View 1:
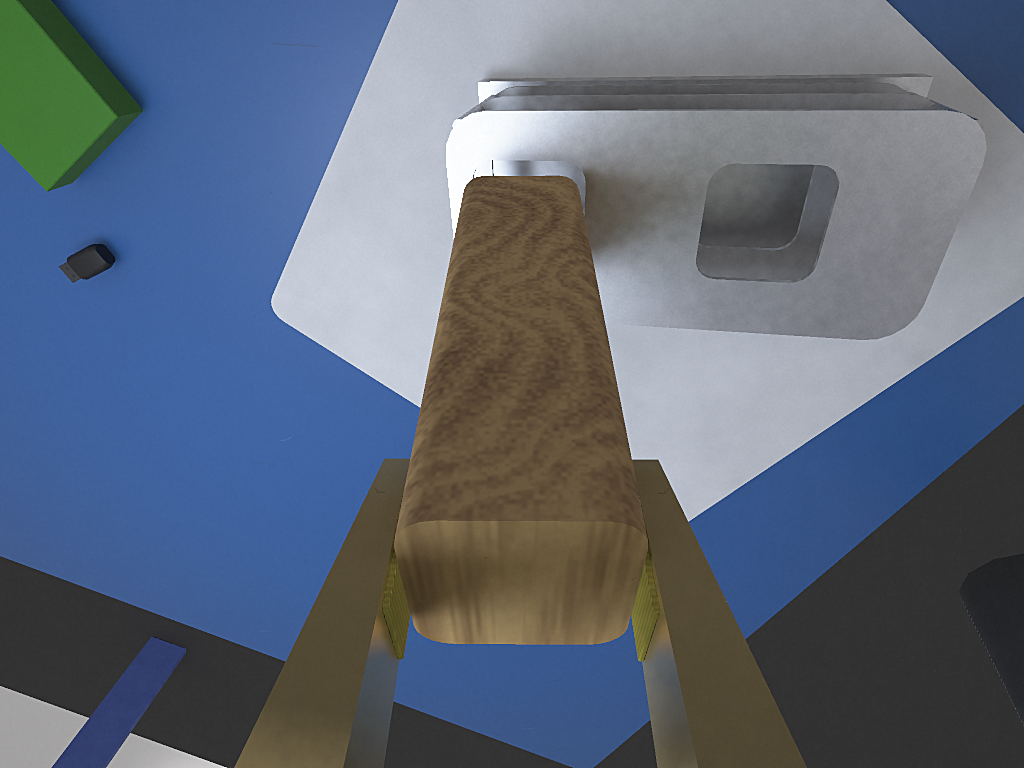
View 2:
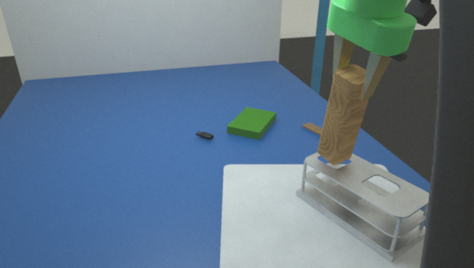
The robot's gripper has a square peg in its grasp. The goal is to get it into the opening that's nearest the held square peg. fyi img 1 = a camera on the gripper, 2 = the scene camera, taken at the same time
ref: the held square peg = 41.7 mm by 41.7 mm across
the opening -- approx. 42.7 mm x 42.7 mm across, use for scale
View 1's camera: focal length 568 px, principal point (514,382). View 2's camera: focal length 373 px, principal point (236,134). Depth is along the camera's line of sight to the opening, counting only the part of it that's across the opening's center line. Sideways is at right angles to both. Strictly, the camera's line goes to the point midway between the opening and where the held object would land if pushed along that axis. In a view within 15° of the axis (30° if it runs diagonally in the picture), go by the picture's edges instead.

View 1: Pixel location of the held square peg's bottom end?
(521,231)
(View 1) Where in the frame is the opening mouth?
(528,218)
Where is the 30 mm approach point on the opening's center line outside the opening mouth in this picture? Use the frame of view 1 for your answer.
(513,247)
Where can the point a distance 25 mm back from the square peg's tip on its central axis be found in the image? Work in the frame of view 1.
(521,264)
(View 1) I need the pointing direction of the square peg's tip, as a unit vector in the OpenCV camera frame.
[0.01, -0.65, 0.76]
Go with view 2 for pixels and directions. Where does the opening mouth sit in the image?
(334,159)
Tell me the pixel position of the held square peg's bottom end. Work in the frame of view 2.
(334,153)
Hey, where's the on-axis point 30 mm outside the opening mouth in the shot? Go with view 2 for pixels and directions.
(336,142)
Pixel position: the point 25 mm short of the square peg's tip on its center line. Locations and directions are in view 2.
(337,141)
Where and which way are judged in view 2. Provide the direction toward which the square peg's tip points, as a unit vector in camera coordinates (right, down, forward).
[-0.03, 0.77, 0.64]
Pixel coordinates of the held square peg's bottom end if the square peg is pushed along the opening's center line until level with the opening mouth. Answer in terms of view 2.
(333,159)
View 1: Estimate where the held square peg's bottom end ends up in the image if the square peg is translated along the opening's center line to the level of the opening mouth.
(526,222)
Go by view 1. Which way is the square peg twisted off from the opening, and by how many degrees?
Clockwise, 2°
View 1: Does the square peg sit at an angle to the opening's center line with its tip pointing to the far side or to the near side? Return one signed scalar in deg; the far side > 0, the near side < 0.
0
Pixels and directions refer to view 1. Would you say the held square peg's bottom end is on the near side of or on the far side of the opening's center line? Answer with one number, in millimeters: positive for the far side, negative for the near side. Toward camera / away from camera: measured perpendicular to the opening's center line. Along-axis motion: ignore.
1.8
